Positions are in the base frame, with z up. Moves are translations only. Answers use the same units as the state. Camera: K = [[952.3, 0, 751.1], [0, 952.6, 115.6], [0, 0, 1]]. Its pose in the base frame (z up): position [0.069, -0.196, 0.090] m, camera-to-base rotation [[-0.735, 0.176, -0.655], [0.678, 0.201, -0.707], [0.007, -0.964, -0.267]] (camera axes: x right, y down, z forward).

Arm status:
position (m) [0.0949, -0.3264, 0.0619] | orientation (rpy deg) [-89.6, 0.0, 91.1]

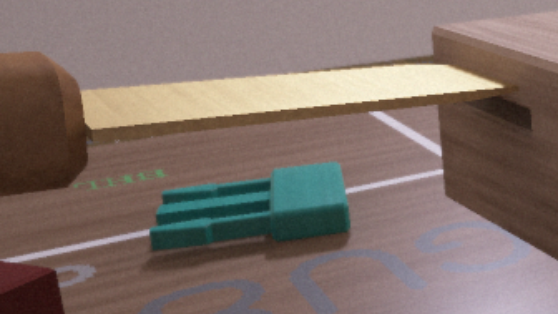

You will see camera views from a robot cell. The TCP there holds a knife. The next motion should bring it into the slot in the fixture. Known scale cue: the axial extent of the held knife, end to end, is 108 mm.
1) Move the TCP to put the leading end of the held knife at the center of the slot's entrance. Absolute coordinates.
[0.0946, -0.3265, 0.0573]
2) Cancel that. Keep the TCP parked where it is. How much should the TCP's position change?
[0.0000, 0.0000, 0.0000]
